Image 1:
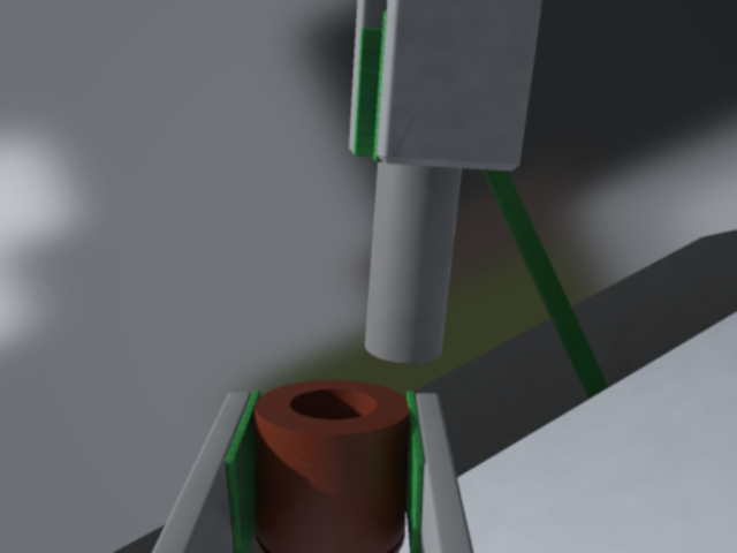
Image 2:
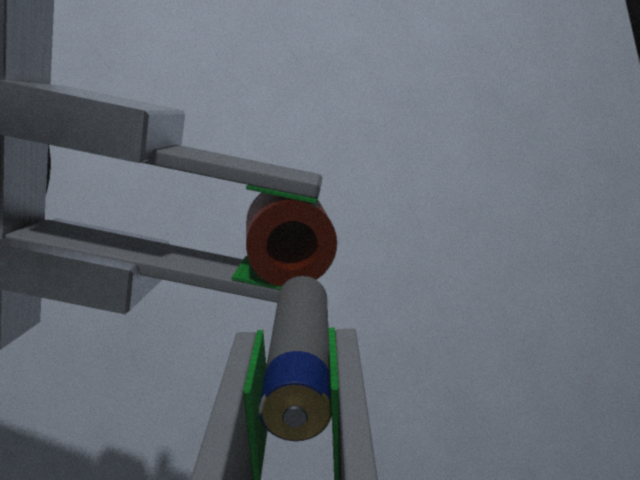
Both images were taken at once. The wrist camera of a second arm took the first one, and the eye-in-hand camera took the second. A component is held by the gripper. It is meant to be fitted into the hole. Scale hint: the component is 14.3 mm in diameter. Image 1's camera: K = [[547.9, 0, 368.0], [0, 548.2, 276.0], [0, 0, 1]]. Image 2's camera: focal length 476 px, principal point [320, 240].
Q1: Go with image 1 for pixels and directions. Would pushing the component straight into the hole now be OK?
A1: No. Tilt the component's tail end 2 degrees to the left and 8 degrees further from the camera, pivoting on its tip. Shift the component 12.4 mm to the left and 4.7 mm nearer to the camera. Then push it straight in.
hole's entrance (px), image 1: [333, 403]
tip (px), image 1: [402, 349]
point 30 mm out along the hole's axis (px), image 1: [337, 236]
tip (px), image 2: [302, 297]
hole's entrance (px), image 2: [292, 245]
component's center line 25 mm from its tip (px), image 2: [299, 344]
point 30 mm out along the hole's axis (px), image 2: [303, 286]
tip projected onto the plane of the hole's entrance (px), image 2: [299, 285]
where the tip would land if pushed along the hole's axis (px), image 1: [401, 396]
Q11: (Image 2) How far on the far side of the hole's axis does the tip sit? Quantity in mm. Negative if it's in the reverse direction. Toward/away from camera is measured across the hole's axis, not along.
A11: 13.3
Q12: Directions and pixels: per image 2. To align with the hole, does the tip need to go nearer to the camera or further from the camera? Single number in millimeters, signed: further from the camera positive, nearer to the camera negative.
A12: -13.3
